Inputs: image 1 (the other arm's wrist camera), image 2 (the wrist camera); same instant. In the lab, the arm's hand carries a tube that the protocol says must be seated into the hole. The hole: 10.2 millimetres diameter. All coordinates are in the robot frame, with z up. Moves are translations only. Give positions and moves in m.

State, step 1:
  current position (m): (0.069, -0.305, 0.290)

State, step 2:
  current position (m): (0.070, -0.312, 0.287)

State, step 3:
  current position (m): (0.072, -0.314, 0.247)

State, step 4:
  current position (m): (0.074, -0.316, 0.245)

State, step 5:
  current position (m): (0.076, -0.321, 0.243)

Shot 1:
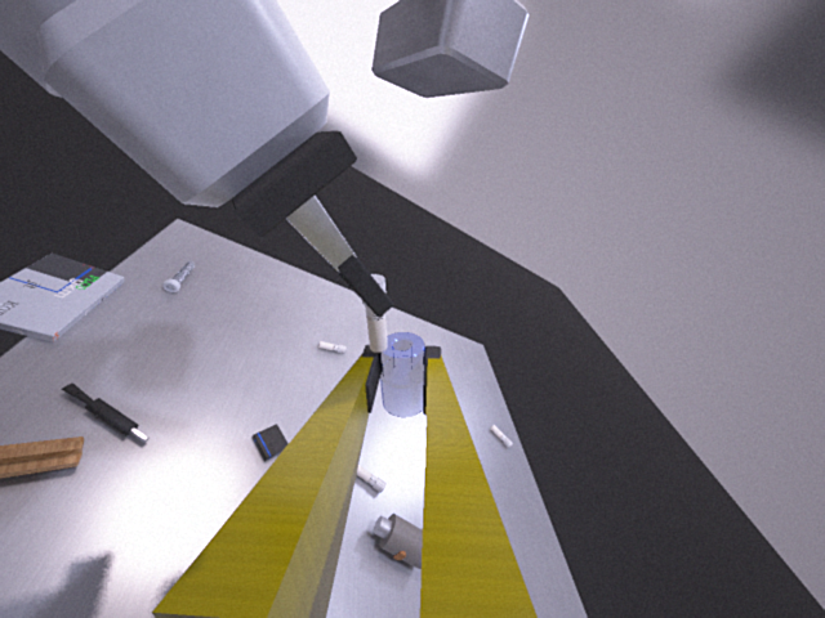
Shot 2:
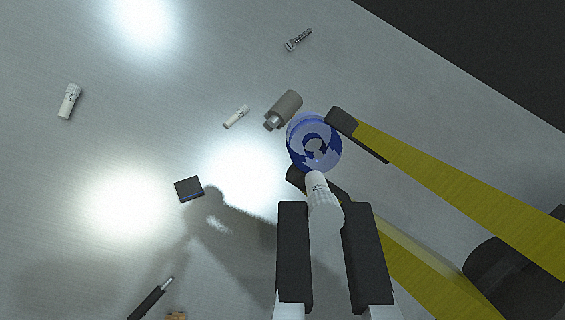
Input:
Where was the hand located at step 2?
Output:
(0.070, -0.312, 0.287)
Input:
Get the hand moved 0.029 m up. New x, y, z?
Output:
(0.076, -0.321, 0.272)
